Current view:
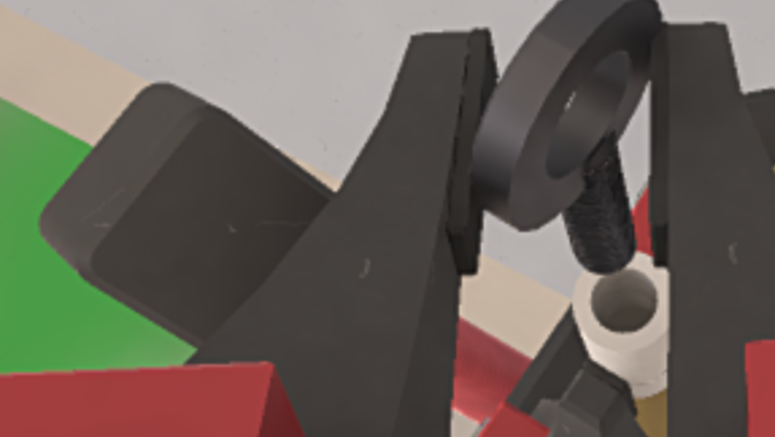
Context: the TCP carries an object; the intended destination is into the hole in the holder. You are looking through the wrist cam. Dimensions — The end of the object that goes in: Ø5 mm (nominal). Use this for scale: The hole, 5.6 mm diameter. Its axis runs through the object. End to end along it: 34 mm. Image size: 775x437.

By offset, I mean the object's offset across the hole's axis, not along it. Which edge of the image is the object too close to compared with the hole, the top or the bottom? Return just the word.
top
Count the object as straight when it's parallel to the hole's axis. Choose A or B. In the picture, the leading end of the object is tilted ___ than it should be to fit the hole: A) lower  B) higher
A
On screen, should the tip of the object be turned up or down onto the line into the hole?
up
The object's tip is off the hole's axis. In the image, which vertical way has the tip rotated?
Down
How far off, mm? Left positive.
0.9 mm
